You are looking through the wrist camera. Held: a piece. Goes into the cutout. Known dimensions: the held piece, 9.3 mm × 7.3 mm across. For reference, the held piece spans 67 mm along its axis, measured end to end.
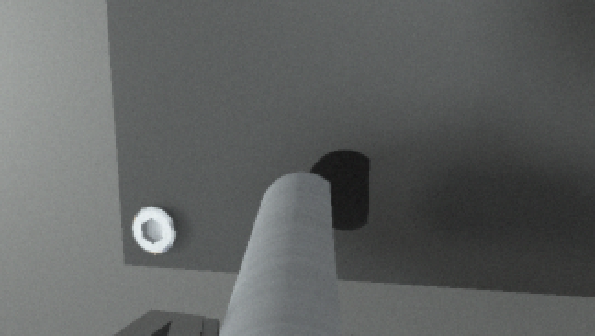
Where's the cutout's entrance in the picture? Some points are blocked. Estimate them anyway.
(345, 190)

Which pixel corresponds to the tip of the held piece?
(301, 213)

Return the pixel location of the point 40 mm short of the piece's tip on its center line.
(292, 317)

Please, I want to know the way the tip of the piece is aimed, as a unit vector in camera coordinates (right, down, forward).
[0.05, -0.33, 0.94]

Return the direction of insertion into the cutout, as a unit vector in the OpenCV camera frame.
[0.31, -0.32, 0.89]

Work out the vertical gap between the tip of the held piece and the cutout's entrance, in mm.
12 mm

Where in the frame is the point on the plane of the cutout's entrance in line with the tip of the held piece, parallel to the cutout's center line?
(328, 194)

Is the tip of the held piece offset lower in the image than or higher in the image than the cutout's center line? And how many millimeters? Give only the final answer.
lower, 1 mm

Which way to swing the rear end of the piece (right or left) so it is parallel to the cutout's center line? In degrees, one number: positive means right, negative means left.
-15

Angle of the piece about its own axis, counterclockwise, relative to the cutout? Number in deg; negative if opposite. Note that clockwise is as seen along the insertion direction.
-8

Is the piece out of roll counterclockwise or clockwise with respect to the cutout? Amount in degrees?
clockwise, 8 deg

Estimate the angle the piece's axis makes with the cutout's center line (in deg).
15 deg
